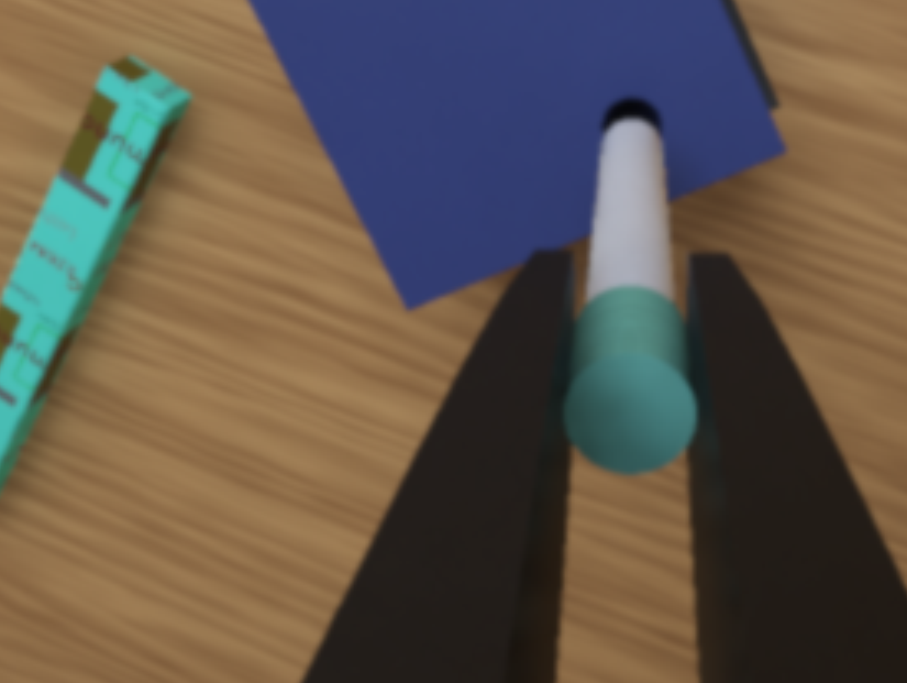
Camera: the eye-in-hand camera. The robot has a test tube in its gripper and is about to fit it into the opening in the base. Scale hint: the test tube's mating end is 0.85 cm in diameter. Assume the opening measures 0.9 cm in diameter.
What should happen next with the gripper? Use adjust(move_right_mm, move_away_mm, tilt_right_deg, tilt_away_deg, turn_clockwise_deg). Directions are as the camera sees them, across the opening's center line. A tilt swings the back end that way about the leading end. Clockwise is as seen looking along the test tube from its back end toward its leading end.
adjust(0.0, 0.1, 0, 0, 0)
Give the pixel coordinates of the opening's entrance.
(632, 127)
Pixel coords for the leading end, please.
(631, 146)
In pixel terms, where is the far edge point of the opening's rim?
(631, 155)
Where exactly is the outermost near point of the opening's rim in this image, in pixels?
(632, 98)
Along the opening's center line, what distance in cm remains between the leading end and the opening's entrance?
1.03 cm
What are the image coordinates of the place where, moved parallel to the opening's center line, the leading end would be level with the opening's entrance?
(632, 126)
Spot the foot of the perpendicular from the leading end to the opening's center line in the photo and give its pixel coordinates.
(631, 147)
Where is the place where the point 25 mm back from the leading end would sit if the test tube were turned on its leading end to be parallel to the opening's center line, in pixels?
(631, 208)
